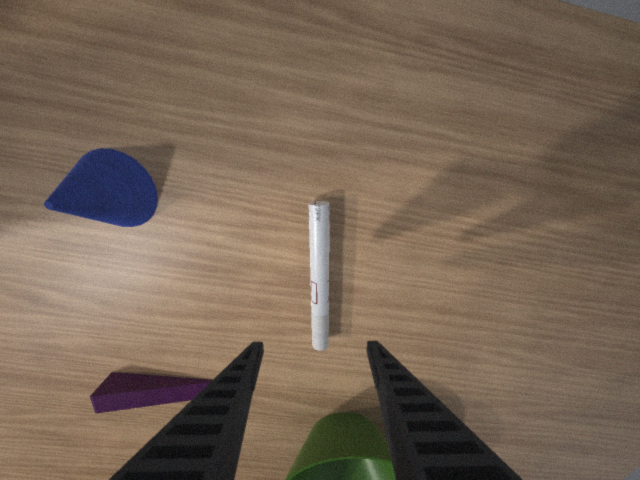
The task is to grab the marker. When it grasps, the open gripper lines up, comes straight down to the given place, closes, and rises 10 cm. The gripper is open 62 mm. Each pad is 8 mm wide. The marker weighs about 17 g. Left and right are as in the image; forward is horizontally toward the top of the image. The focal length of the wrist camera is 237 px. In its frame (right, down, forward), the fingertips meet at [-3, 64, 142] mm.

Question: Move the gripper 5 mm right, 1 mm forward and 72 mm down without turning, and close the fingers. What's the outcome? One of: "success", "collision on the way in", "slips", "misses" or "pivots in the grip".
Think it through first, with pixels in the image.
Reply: Open fingertips: [286, 280] and [356, 280]
Their height above the table: 5 mm
Way in: clear.
The fingers overlap it by 11 mm from their tips.
Width at the pads: 15 mm
Once gripped, the pads press on it head-on.
Weight: about 17 g
Center of mass: [319, 282], 0 mm horizontally from the middle of where it's gripped
The pads can hold that.
Answer: success
